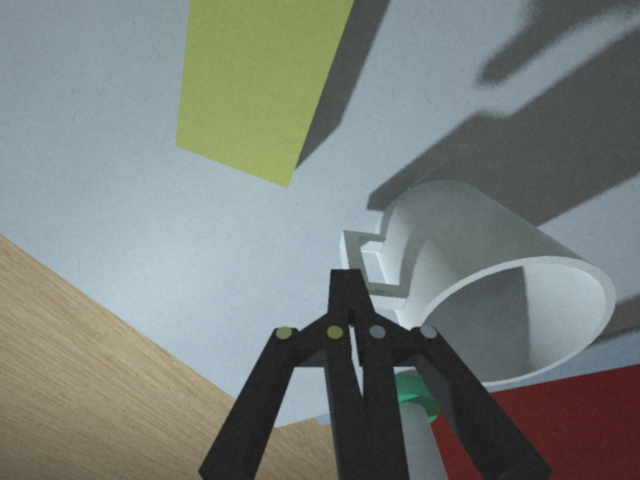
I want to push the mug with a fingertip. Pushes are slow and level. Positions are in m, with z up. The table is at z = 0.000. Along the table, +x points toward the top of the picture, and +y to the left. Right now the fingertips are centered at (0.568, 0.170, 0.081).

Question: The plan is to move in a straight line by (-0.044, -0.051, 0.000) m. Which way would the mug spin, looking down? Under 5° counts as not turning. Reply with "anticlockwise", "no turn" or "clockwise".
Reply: anticlockwise

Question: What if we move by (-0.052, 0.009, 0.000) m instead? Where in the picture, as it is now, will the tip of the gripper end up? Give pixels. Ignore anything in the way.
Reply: (323, 352)

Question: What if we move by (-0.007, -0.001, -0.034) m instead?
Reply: (340, 247)

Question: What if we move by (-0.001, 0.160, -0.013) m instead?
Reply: (6, 261)

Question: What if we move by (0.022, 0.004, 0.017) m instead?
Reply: (339, 258)

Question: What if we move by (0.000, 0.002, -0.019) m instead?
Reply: (337, 252)

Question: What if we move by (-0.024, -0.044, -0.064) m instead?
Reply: (399, 244)

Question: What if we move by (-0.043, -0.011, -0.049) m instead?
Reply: (351, 280)

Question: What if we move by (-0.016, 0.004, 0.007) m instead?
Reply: (335, 315)
